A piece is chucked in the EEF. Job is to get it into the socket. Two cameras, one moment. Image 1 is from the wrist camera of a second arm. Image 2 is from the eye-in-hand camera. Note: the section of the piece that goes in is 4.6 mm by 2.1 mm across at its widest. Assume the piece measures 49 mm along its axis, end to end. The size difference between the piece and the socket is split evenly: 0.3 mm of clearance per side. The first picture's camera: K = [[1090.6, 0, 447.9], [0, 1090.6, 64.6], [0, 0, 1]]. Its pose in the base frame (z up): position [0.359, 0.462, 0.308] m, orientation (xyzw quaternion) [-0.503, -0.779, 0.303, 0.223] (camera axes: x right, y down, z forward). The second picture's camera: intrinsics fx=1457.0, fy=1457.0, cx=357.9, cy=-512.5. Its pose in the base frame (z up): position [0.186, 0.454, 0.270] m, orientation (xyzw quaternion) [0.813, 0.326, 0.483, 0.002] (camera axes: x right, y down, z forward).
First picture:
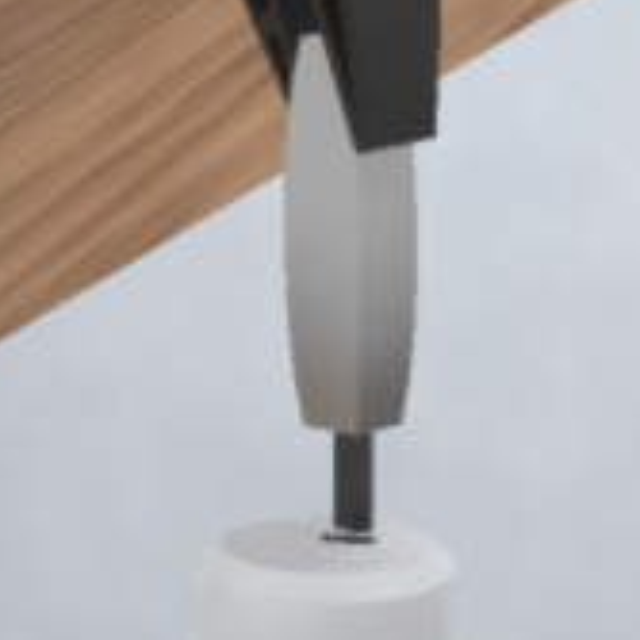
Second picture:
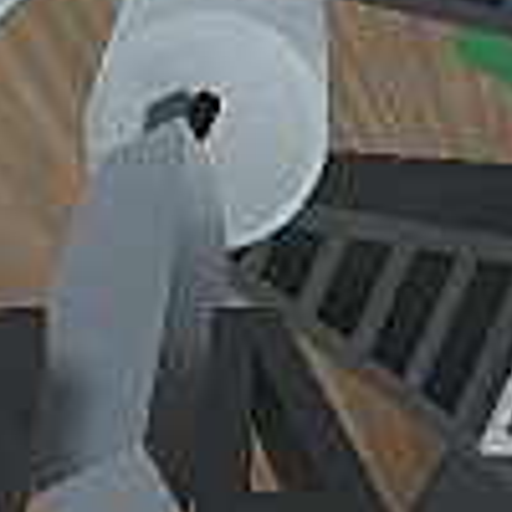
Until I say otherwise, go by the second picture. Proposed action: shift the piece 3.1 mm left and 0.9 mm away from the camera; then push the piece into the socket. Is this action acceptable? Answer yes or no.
No. That move goes the wrong way. Tilt the piece's tail end 2° left and 4° toward the camera, pivoting on its tip. Roll it 35° counterclockwise, as seen from its tail end. Shift the piece 3.1 mm right and 0.9 mm away from the camera. Then guide it straight in.
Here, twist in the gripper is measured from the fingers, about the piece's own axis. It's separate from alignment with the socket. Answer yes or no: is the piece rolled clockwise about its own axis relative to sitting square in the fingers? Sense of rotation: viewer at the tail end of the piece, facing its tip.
no
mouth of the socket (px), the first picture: (348, 539)
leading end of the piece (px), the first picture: (353, 528)
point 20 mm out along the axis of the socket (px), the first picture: (360, 323)
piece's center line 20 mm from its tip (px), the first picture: (351, 320)
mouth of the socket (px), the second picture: (198, 118)
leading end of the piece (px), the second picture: (168, 105)
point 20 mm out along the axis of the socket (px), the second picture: (180, 227)
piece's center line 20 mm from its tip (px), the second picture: (150, 231)
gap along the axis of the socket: 0.3 mm
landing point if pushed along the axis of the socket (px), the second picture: (169, 103)
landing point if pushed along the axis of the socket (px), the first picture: (353, 530)
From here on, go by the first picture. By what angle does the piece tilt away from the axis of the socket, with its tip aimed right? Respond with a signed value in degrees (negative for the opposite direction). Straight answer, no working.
4
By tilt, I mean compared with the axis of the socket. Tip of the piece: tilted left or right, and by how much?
Right by 4°
